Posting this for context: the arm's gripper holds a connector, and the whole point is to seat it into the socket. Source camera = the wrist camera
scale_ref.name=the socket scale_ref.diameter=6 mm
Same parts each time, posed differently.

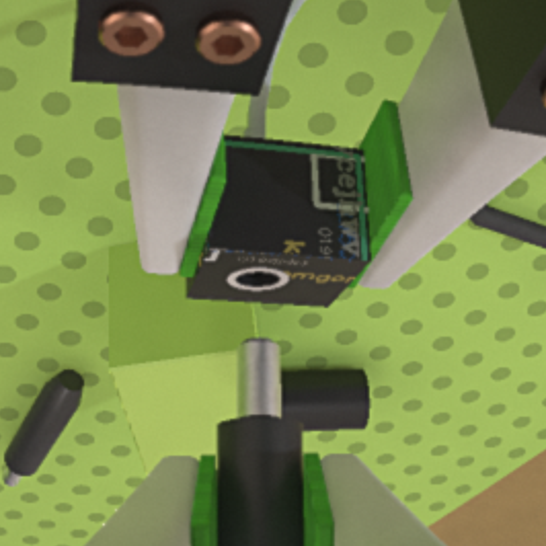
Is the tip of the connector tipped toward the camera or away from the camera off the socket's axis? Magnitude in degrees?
0°

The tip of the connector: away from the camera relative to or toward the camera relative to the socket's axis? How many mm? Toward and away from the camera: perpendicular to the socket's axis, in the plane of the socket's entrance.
0.1 mm toward

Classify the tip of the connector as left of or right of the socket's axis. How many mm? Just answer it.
0.1 mm left

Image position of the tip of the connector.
(258, 341)

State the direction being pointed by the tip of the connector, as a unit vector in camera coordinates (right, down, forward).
[0.00, -0.98, 0.19]

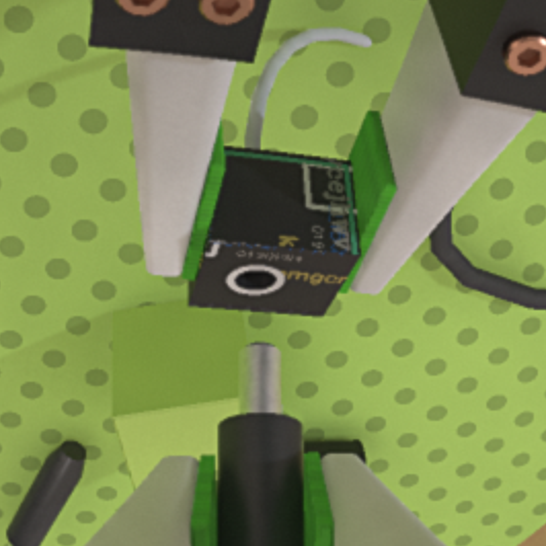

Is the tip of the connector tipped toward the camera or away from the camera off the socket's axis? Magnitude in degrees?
1° toward

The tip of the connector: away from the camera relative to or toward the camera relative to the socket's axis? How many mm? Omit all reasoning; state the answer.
3.0 mm toward

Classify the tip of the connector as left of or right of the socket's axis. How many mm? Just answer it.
0.2 mm right

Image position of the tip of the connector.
(259, 347)

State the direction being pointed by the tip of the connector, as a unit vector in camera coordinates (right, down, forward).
[0.02, -0.95, 0.32]

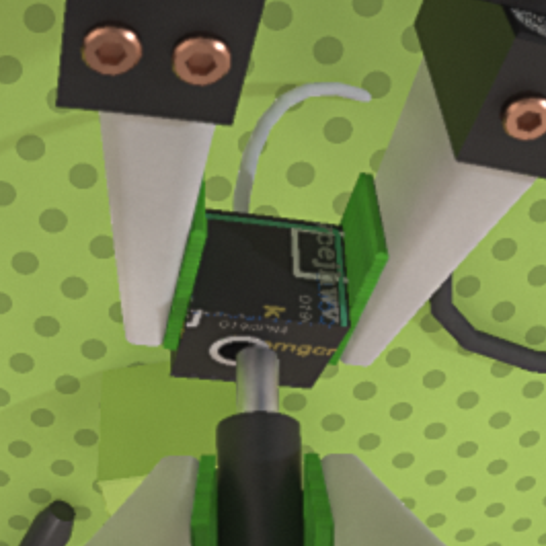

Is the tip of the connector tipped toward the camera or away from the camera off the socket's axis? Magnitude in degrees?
1° toward

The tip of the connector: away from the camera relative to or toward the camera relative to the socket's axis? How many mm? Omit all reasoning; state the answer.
0.0 mm

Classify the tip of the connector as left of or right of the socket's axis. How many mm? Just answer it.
2.2 mm right

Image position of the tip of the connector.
(256, 351)

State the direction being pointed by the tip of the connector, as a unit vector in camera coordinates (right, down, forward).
[0.00, -0.93, 0.38]

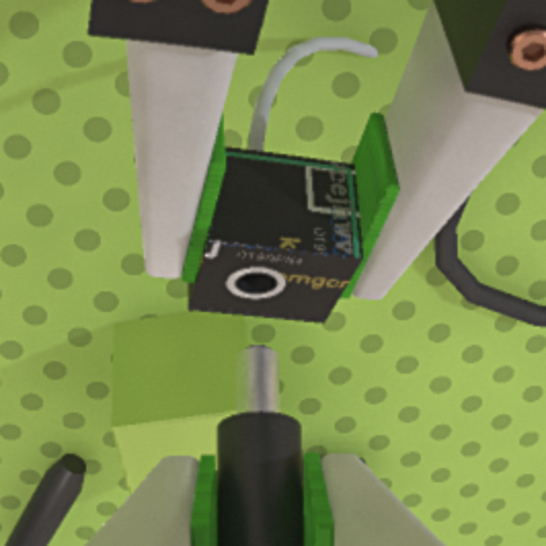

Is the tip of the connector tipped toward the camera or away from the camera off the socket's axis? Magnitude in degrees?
0°

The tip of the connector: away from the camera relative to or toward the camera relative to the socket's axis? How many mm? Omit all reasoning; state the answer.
0.0 mm

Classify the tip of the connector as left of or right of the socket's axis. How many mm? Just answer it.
0.0 mm

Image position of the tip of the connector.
(257, 351)

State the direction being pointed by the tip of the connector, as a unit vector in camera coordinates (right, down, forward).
[0.01, -0.93, 0.37]

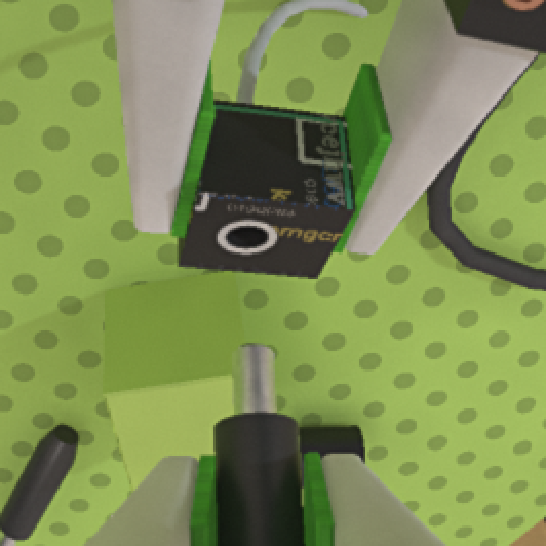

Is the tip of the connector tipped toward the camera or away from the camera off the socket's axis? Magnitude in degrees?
1° toward

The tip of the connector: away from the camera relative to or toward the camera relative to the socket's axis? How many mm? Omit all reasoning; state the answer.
3.8 mm away

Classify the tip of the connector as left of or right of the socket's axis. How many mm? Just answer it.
0.2 mm right

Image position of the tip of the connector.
(252, 348)

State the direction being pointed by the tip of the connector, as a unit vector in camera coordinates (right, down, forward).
[-0.02, -0.94, 0.33]

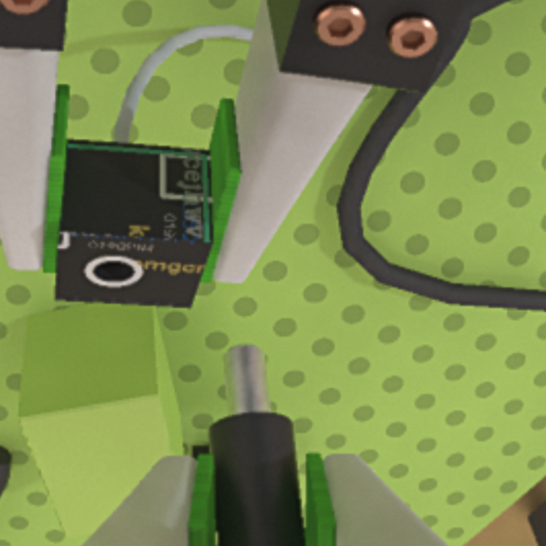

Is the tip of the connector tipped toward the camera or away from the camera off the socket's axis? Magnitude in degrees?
1° toward

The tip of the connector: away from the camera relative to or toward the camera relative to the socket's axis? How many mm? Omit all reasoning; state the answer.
2.5 mm toward

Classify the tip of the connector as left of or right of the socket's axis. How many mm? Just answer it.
17.4 mm right

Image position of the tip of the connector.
(243, 349)

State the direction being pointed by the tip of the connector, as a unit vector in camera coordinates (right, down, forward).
[-0.07, -0.94, 0.34]

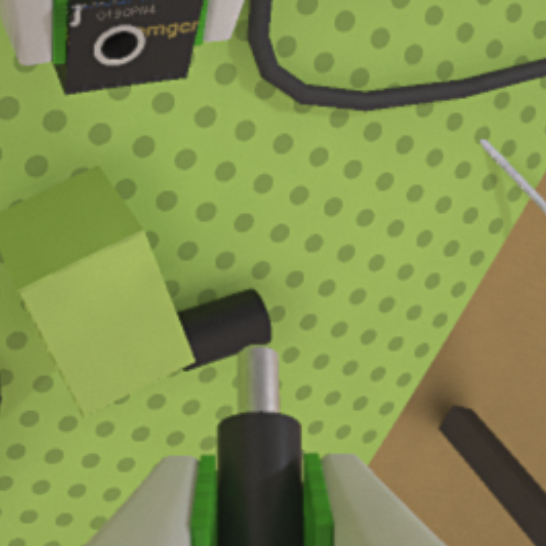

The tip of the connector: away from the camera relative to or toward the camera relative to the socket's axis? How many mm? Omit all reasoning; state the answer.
9.1 mm away

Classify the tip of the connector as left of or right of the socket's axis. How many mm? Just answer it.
0.3 mm right

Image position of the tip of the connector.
(257, 351)

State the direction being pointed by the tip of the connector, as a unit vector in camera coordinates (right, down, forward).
[0.01, -0.93, 0.37]

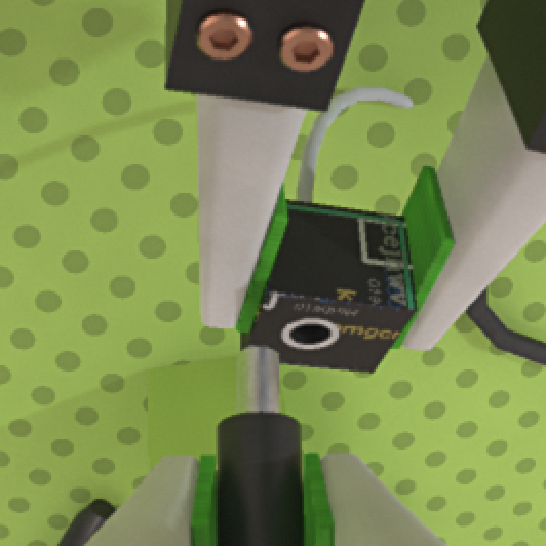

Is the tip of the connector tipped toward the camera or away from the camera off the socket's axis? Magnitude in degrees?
2° toward

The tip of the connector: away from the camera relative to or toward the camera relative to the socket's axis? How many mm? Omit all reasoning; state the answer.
5.0 mm toward

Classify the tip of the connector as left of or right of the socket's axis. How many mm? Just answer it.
7.2 mm left

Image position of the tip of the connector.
(257, 351)

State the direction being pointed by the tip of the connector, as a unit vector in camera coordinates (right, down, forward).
[0.01, -0.93, 0.37]
